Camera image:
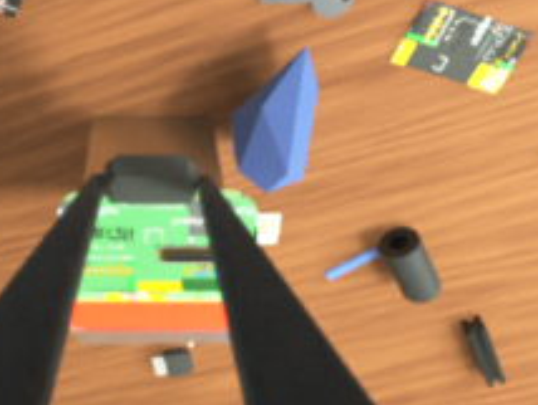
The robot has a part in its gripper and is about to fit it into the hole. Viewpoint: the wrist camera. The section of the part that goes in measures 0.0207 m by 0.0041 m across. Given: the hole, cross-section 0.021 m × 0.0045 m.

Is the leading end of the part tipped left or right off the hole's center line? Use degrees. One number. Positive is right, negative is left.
0.0

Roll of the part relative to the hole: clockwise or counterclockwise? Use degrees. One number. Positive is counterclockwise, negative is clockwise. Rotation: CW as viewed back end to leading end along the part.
-1.1

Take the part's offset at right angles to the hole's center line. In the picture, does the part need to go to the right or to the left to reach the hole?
It needs to go to the right.

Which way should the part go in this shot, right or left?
It should go right.

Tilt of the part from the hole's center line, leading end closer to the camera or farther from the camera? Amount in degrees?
0.0°

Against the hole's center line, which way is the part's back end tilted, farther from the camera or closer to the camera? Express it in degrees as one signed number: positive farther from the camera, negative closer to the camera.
0.0

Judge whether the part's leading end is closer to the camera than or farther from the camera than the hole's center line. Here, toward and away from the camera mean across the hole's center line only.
Farther

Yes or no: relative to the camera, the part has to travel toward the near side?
Yes
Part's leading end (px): (150, 202)
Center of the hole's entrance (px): (191, 254)
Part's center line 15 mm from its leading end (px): (151, 184)
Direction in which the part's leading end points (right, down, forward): [-0.01, 0.42, 0.91]

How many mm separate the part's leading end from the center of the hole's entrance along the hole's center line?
Unclear at this size: probably 2 to 22 mm. A closer look would help.
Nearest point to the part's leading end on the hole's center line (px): (193, 248)
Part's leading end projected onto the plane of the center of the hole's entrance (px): (150, 210)
